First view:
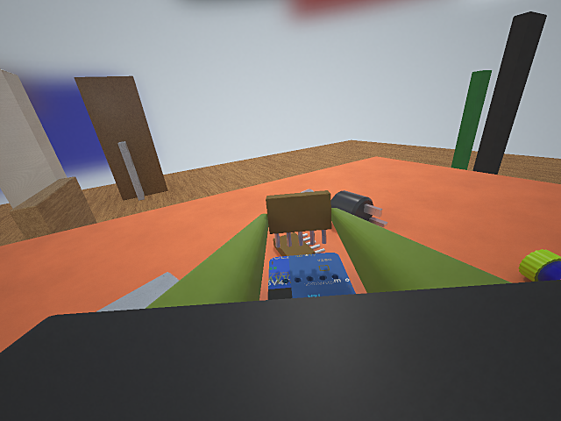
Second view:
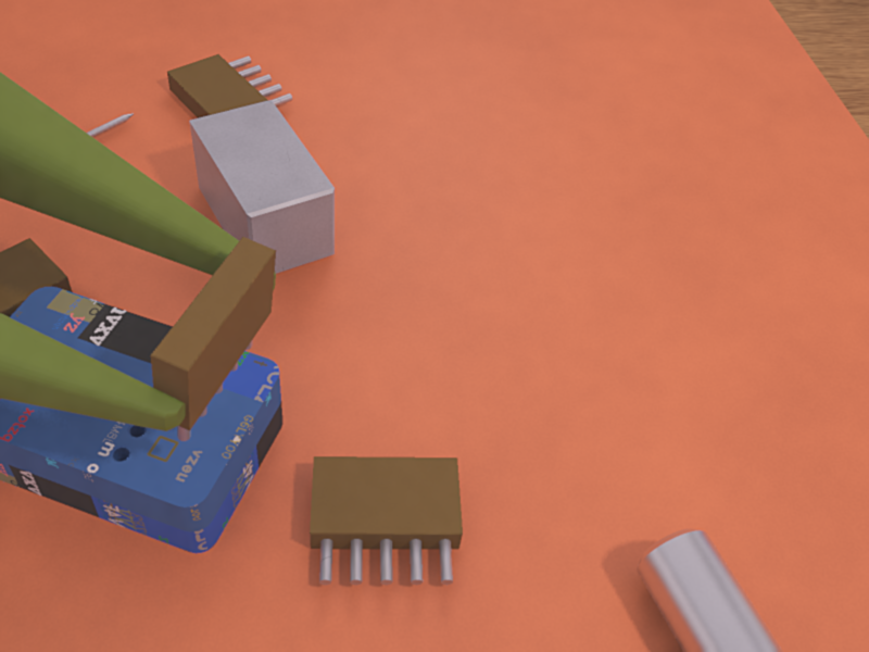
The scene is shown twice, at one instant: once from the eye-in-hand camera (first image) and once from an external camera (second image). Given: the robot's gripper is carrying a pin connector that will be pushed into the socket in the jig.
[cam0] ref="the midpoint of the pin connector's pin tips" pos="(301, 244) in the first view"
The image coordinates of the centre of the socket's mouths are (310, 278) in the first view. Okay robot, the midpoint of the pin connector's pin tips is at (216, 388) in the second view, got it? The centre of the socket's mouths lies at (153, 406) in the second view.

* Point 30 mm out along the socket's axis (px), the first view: (308, 238)
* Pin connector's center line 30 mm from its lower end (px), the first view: (298, 203)
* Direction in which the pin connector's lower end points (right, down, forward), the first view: [0.09, 0.95, 0.30]
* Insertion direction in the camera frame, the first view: [0.09, 0.91, 0.41]
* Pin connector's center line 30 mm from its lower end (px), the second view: (217, 315)
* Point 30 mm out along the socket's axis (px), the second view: (135, 335)
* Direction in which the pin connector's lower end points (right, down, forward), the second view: [-0.18, 0.62, 0.76]
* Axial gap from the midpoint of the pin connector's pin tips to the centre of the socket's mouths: 14 mm
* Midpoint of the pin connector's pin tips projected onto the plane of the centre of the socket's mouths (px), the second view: (221, 419)
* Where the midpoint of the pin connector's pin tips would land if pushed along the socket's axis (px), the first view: (302, 261)
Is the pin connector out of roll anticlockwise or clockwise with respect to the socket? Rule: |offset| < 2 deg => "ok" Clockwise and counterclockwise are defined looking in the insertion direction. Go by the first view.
ok
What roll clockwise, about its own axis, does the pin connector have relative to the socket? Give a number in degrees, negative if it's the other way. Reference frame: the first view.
1
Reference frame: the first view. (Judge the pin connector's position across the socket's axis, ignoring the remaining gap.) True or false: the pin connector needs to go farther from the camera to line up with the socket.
False
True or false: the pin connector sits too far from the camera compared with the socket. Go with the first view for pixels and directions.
True
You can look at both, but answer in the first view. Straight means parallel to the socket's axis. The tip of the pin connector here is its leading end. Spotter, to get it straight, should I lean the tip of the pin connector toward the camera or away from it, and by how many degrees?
Away from the camera, 6°
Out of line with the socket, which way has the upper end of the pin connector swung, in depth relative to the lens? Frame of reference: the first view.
Away from the lens
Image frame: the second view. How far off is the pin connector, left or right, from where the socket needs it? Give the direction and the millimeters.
17 mm right
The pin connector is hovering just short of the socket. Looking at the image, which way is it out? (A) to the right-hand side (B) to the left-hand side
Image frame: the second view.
A
